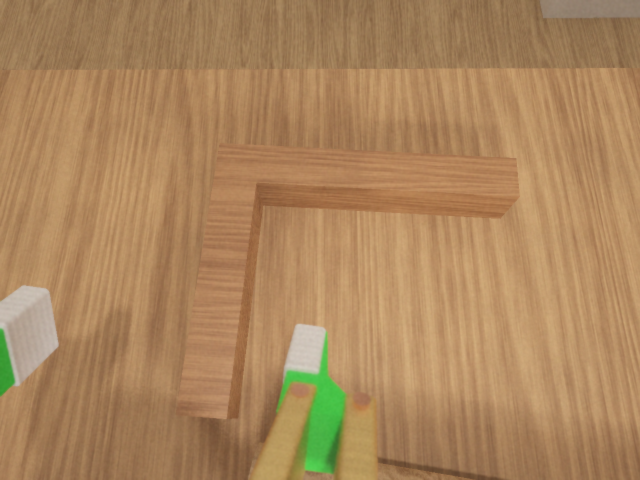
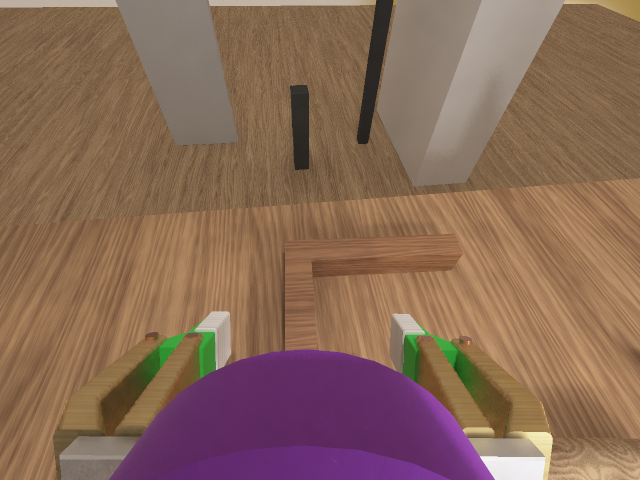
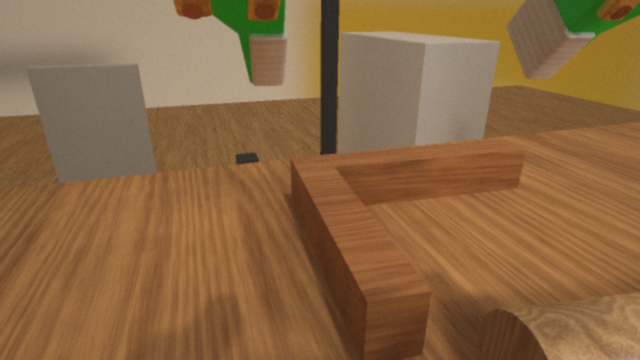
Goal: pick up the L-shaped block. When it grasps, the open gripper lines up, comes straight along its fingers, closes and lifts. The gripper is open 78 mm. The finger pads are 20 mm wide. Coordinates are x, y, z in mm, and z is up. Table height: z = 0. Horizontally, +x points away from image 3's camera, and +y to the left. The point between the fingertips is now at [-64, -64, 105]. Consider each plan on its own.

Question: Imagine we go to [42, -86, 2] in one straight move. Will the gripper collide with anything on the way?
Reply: Yes

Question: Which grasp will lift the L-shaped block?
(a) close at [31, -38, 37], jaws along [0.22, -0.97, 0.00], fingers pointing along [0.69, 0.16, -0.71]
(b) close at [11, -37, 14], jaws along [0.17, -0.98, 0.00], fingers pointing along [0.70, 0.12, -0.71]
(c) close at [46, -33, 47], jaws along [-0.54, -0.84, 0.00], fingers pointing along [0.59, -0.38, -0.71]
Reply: (b)

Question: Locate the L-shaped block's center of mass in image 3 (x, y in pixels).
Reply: [388, 196]

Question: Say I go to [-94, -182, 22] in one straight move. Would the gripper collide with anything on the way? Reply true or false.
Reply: true

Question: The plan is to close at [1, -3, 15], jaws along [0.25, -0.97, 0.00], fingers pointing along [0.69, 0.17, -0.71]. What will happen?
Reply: A finger hits the L-shaped block on the way in.

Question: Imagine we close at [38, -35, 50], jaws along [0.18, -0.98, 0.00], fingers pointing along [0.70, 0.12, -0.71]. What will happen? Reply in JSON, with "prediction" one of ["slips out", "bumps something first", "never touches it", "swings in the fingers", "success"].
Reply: {"prediction": "never touches it"}

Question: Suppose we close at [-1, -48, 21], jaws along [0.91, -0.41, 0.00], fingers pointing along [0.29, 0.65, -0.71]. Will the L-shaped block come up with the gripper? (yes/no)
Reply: no
